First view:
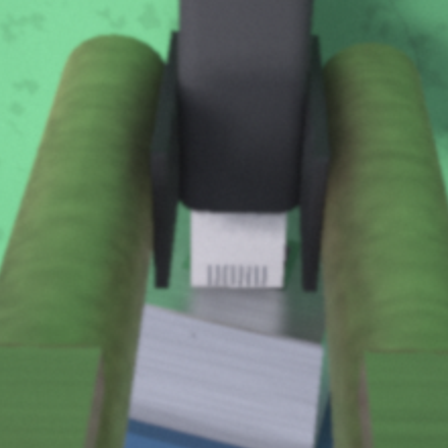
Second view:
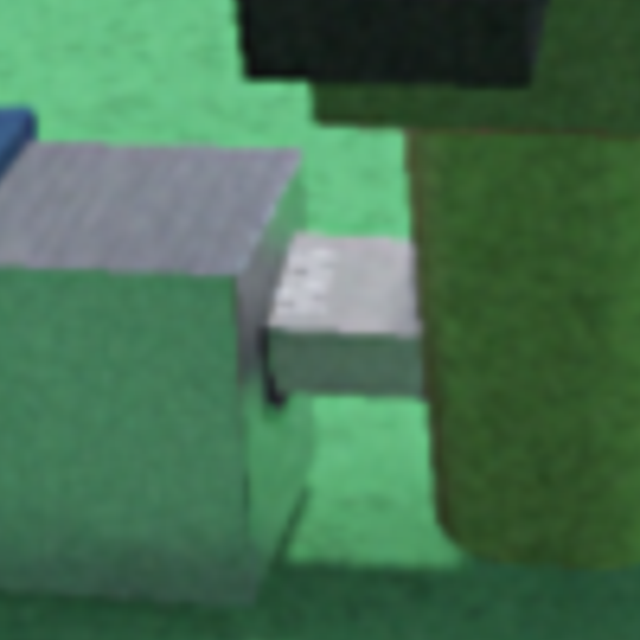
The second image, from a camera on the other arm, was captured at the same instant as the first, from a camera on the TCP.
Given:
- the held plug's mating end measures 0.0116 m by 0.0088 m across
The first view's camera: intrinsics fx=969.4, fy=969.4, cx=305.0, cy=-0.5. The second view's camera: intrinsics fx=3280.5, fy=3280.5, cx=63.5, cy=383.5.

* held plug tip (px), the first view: x=237, y=269
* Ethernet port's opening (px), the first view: x=242, y=255
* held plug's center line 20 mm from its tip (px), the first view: x=241, y=148
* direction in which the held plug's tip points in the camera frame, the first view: [-0.06, 0.87, 0.49]
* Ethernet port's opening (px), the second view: x=280, y=345
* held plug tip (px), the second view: x=281, y=312
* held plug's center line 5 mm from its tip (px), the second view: x=345, y=316
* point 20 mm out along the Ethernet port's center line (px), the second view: x=535, y=356
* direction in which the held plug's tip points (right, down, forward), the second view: [-0.97, -0.06, 0.25]
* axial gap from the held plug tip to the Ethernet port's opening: 0 mm
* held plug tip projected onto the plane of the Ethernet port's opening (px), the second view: x=278, y=312
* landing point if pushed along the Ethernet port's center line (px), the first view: x=237, y=270

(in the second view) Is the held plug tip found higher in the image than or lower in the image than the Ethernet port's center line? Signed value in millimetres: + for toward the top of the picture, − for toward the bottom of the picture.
3

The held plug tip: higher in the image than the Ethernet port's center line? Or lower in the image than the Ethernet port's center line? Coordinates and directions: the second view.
higher

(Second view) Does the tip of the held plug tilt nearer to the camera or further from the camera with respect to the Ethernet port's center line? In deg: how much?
1° nearer

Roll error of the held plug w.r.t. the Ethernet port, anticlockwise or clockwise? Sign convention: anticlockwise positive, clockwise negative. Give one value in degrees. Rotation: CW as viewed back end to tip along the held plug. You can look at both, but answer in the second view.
15

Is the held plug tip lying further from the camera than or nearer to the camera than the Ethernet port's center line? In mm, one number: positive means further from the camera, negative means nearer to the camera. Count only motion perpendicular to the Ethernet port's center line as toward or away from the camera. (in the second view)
-1
